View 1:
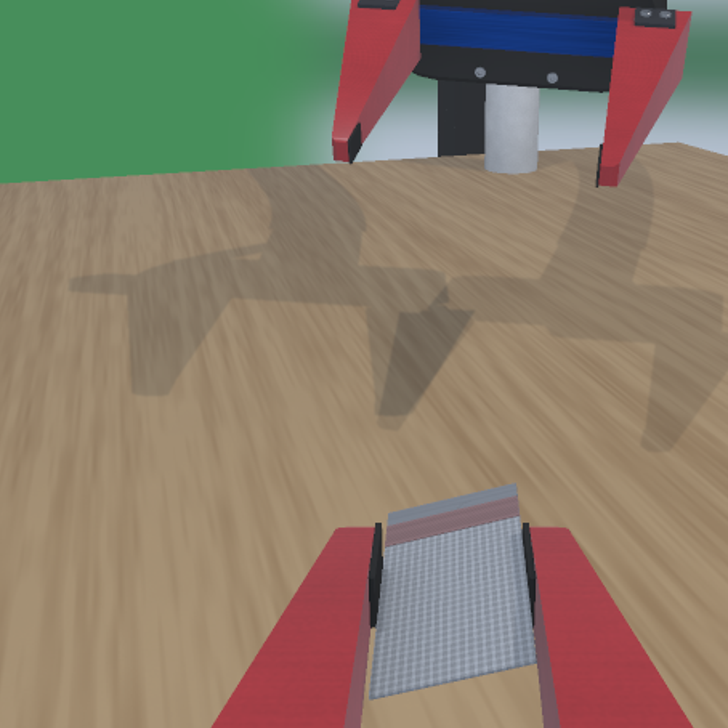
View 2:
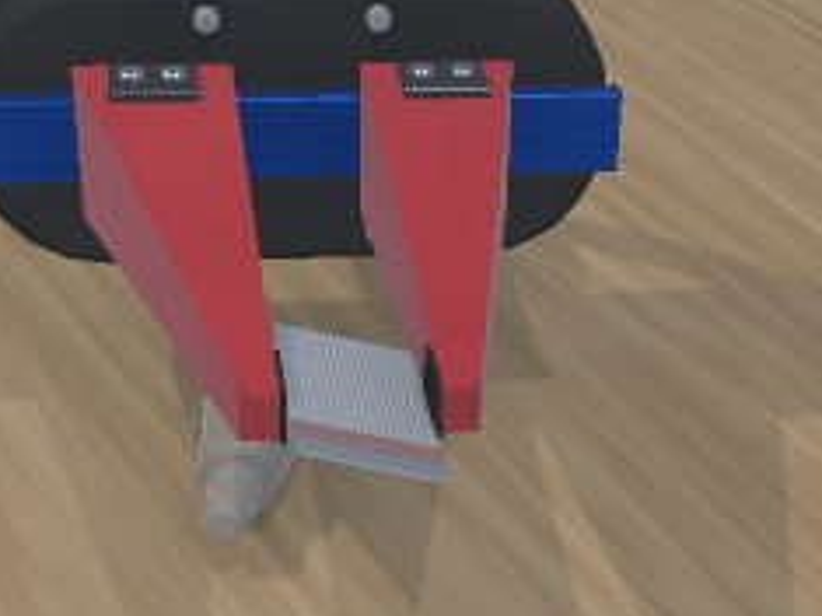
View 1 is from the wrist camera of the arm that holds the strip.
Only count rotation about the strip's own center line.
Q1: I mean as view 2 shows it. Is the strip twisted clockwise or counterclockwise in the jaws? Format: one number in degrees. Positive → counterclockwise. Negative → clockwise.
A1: -15
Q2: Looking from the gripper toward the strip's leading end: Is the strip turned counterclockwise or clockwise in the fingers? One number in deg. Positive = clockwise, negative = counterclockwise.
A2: -15
